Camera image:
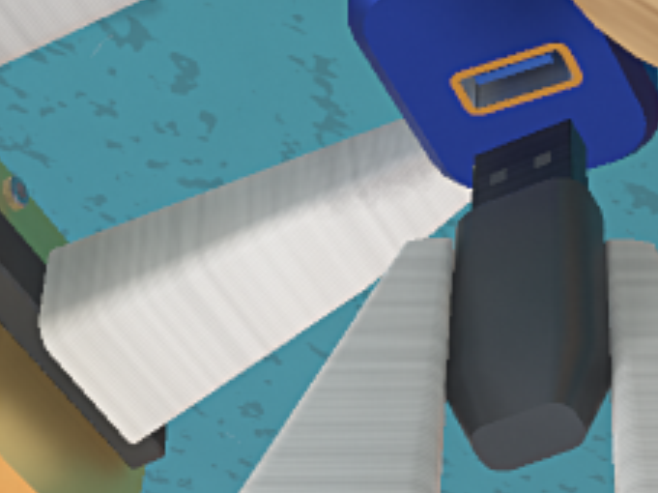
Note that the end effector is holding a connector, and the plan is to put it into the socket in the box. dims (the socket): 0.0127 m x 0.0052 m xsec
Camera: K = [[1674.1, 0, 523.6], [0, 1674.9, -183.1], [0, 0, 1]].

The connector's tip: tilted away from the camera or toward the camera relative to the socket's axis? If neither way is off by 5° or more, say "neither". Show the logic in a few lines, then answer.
If it were straight, the connector would be seen about 45° from end-on
It's seen about 38° from end-on
Its tail end leans 45 - 38 = 7° toward the camera, so its tip points away from the camera
Answer: away

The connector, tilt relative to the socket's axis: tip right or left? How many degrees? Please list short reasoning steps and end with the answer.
Tip at (529, 150)
30 mm back along its center line: (528, 347)
If it were straight, that would be at (532, 376)
The difference has a component of 3.9 px left
At about 10.45 px/mm, that's 3.9 / 10.45 = 0.4 mm
Its tail end leans asin(0.4 / 30) = 1° that way, so its tip points right
Answer: right, 1°

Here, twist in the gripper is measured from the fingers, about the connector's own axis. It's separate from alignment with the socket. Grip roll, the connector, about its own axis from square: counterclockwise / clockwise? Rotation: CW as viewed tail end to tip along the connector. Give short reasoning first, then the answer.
Across its tip, its midline runs from (481, 169) to (578, 131)
Square in the fingers, that would run from (475, 150) to (583, 151)
So it's rolled about 26° counterclockwise
Answer: counterclockwise

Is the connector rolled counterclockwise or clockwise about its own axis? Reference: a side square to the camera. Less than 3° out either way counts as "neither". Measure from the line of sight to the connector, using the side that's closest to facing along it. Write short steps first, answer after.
Across its tip, its midline runs from (481, 169) to (578, 131)
Square to the camera, that would run from (475, 150) to (583, 151)
So it's rolled about 26° counterclockwise
Answer: counterclockwise

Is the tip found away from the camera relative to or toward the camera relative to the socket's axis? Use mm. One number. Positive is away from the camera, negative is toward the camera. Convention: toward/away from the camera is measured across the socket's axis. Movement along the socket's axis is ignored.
-0.4
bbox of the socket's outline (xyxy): [458, 48, 574, 109]
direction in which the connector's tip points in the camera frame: [0.01, -0.45, 0.90]
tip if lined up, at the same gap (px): (516, 153)
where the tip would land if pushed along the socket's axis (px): (529, 76)
